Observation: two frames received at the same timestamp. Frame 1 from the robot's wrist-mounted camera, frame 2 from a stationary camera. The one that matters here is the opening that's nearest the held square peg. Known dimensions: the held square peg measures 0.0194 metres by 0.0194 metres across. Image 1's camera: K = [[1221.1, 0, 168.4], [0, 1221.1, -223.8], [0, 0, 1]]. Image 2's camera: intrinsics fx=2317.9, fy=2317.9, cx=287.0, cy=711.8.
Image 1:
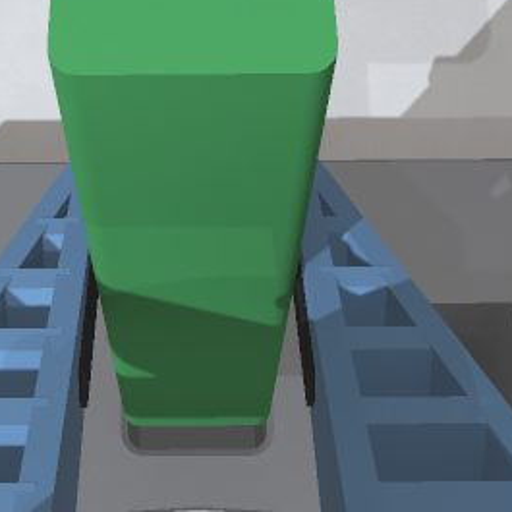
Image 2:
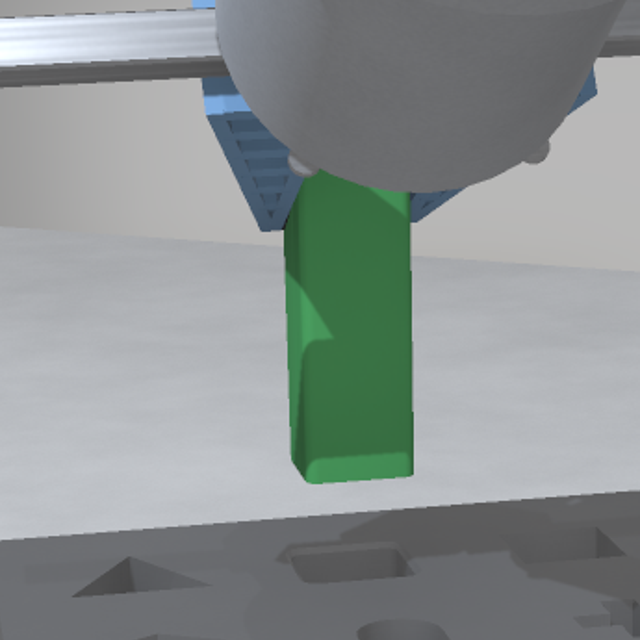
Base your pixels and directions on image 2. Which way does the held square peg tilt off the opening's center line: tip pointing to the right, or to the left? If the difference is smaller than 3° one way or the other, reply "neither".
neither

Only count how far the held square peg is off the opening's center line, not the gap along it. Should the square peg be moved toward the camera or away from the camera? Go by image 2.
away from the camera

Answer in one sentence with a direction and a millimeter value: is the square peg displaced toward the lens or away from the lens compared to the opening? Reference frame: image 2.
It is displaced 1 mm toward the lens.

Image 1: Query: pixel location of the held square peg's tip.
(196, 346)

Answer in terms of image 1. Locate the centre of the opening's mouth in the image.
(196, 371)

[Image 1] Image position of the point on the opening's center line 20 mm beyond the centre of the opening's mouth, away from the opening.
(196, 334)

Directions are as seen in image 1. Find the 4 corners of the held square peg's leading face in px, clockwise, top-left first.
(126, 273), (263, 272), (271, 425), (123, 425)

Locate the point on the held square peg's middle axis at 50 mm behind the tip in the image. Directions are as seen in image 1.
(194, 216)

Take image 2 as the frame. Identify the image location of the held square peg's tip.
(351, 466)

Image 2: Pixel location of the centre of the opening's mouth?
(352, 562)

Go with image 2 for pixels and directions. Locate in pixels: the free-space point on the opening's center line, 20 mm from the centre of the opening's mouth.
(350, 455)

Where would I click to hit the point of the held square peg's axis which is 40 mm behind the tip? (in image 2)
(346, 242)

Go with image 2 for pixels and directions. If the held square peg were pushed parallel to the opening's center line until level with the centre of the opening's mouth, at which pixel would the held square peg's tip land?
(353, 563)

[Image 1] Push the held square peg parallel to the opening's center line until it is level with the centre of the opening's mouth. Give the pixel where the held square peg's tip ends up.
(196, 379)
